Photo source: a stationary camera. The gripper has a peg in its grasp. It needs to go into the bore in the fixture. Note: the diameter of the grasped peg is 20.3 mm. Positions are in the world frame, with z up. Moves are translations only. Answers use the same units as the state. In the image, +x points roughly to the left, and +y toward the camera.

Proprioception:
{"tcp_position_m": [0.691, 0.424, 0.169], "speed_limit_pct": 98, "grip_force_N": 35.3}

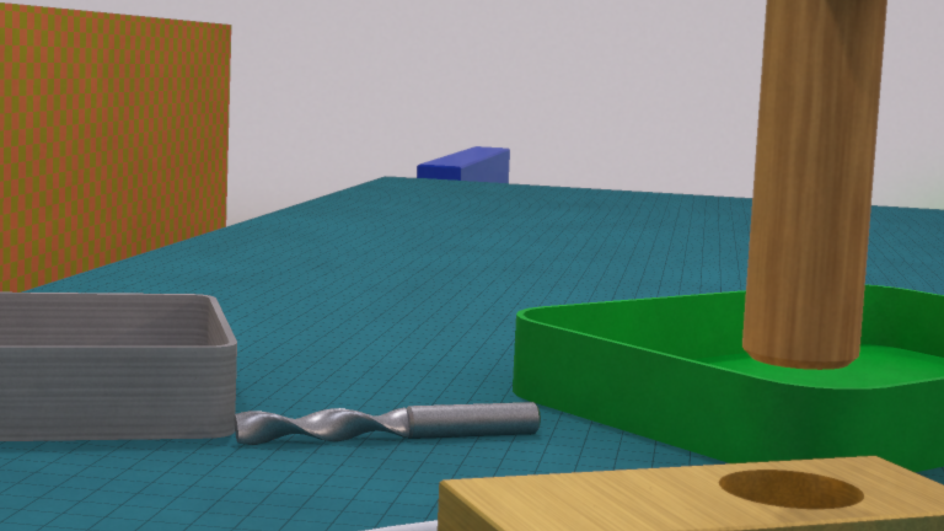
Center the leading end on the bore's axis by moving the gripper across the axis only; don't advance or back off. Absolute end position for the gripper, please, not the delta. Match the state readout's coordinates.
[0.691, 0.423, 0.169]
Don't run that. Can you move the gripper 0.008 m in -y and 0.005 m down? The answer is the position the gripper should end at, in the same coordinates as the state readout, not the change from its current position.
[0.691, 0.416, 0.164]
